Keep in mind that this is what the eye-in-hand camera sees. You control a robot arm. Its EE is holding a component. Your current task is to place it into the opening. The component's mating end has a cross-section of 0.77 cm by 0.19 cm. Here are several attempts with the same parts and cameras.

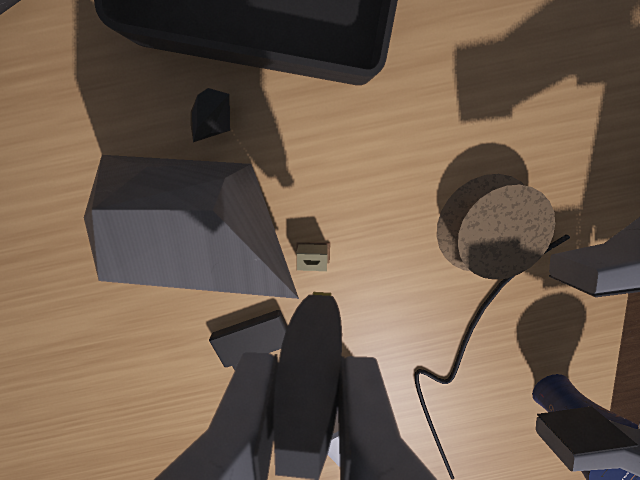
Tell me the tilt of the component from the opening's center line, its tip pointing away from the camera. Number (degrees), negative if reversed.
-3
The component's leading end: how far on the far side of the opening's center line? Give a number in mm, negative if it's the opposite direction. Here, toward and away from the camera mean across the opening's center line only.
4.5
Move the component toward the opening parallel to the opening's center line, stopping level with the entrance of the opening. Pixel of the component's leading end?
[322, 271]

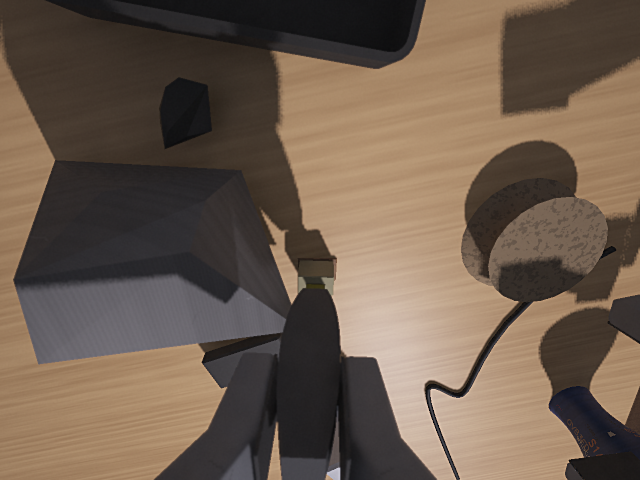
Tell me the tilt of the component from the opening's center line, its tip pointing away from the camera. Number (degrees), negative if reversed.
0
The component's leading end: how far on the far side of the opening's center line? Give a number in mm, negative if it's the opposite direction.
0.0
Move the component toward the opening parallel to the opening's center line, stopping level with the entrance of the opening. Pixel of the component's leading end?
[315, 286]

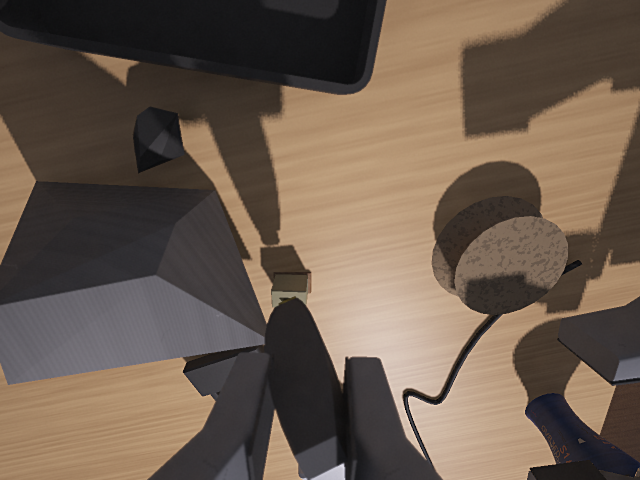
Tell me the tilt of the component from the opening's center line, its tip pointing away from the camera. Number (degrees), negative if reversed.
11
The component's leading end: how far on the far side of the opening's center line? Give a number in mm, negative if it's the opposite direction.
-1.7
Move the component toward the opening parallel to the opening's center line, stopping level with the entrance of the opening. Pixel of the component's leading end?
[288, 296]

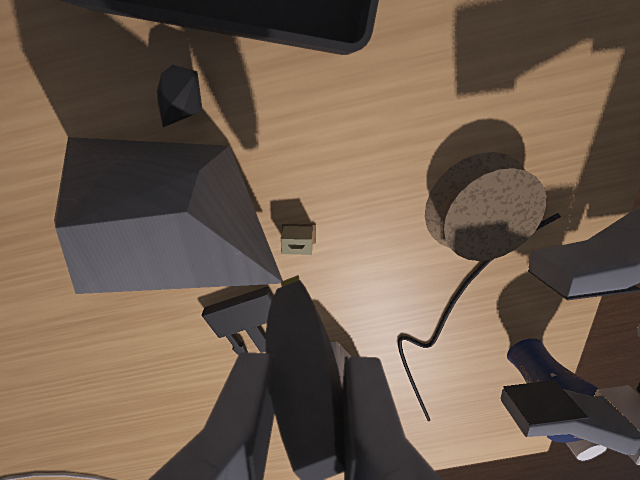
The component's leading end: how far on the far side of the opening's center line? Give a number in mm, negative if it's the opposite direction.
0.1
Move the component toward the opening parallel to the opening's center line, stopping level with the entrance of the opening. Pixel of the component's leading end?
[296, 247]

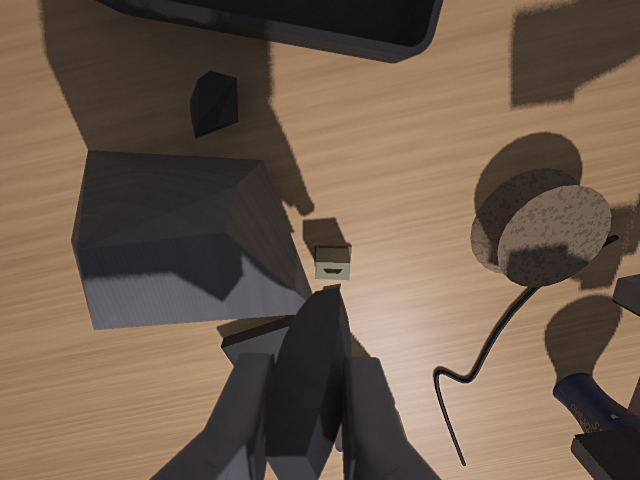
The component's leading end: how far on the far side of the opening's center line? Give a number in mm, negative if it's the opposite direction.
2.2
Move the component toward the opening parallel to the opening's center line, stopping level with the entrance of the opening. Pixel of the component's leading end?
[332, 275]

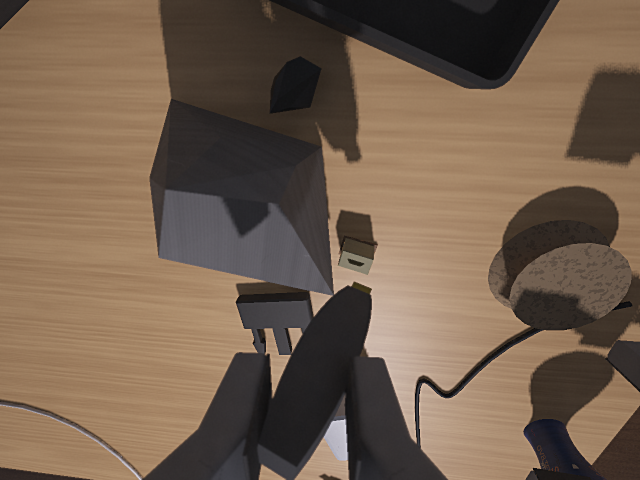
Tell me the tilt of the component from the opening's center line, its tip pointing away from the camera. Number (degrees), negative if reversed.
-2
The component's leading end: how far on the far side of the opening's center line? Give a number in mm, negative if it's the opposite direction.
-2.4
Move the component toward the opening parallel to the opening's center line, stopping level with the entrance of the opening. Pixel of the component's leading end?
[365, 259]

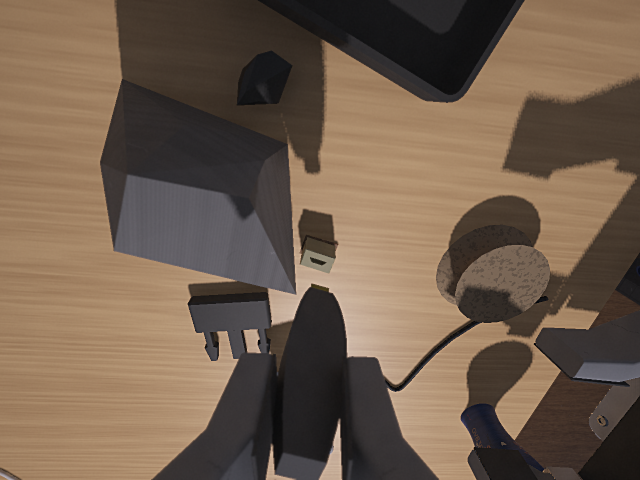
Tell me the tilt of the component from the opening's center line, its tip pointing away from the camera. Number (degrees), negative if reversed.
0
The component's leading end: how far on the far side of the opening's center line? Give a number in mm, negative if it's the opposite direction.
1.0
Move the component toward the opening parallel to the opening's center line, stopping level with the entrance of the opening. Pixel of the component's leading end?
[320, 263]

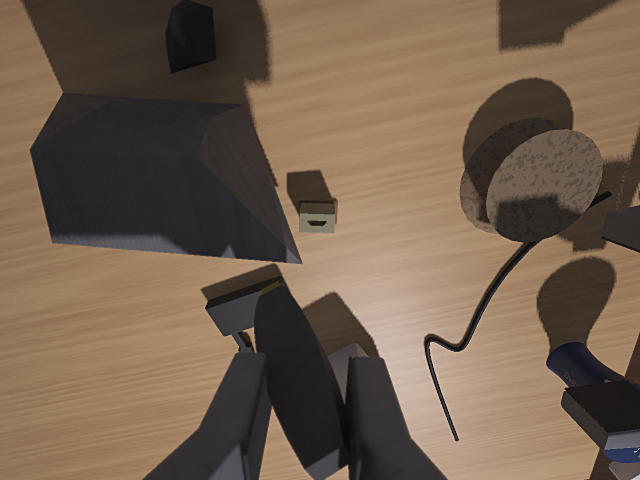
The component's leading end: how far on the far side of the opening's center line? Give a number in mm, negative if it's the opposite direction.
24.6
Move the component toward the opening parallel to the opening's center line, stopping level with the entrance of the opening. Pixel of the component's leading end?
[277, 266]
